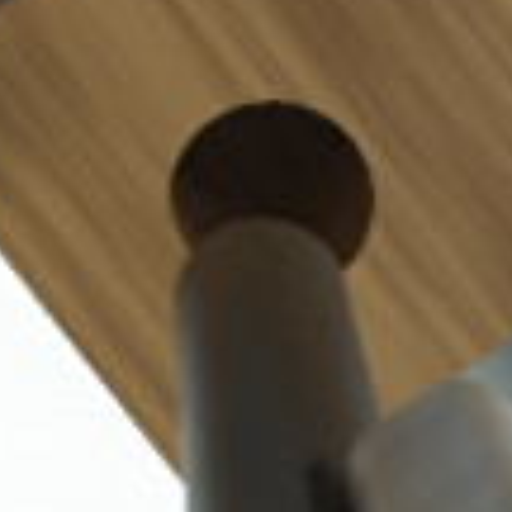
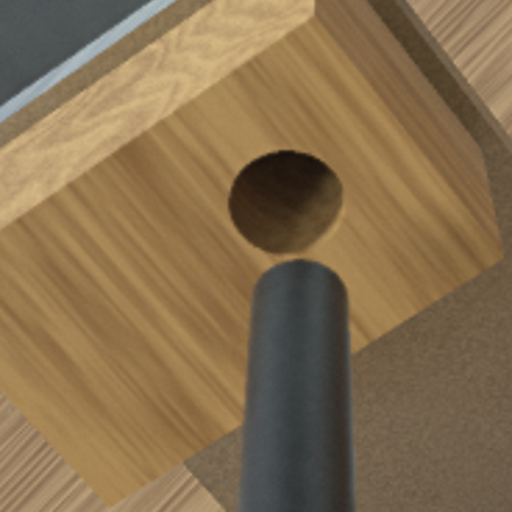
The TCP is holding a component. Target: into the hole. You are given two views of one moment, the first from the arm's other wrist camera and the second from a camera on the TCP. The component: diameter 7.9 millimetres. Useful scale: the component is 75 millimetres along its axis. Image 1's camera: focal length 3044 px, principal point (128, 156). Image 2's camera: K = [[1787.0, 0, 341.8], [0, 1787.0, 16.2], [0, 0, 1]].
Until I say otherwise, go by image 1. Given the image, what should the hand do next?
Move the component 1.2 mm right. Then slide it straight in.
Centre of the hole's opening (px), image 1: (271, 202)
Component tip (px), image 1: (260, 303)
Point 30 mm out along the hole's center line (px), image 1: (299, 362)
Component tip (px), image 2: (299, 302)
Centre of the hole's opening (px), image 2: (287, 203)
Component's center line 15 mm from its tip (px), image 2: (298, 407)
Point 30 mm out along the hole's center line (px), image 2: (283, 387)
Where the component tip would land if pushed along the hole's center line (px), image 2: (300, 198)
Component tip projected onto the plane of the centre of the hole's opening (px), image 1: (247, 211)
